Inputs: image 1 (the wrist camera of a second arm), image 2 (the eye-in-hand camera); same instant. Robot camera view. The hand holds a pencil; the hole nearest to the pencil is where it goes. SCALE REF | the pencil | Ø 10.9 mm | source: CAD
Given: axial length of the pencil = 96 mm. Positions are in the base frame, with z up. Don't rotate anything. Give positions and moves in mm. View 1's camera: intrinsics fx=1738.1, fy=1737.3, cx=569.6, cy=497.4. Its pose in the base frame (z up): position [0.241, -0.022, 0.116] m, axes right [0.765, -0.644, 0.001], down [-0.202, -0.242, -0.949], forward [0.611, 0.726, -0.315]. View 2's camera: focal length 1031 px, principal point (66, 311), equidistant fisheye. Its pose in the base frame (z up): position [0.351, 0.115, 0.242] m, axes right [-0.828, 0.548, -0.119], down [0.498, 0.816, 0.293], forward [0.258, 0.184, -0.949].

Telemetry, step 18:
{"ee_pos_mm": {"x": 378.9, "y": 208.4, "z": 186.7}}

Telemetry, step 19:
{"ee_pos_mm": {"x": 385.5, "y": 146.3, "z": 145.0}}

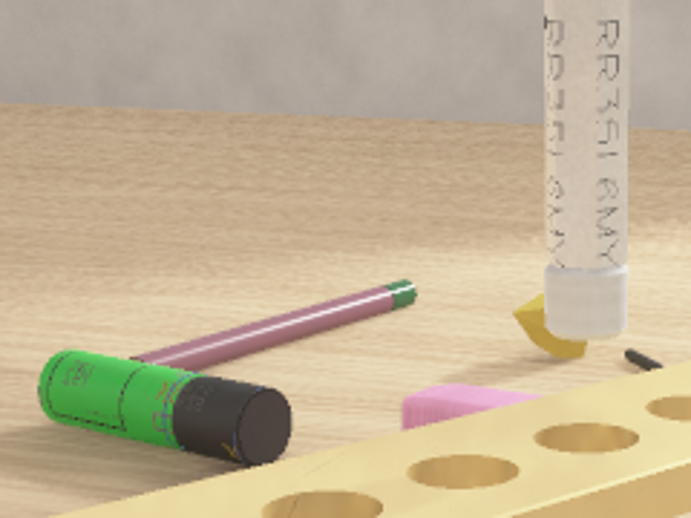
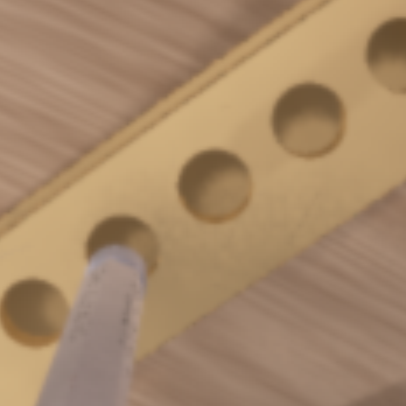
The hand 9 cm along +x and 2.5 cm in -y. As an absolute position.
{"x": 475.5, "y": 121.3, "z": 145.0}
